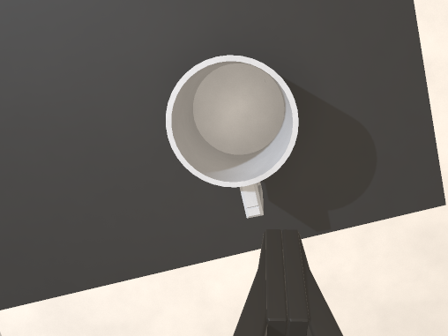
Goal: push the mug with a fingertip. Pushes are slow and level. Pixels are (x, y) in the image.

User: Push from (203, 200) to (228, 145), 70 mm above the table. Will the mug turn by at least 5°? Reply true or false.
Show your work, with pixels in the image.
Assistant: In the image, it goes mostly up.
The center of mass is at (238, 122). Projected to the push's height, it's at (235, 129).
The push's line passes through the center of mass.
Pushing up, through the center of mass, slides it with almost no turn.
Answer: false
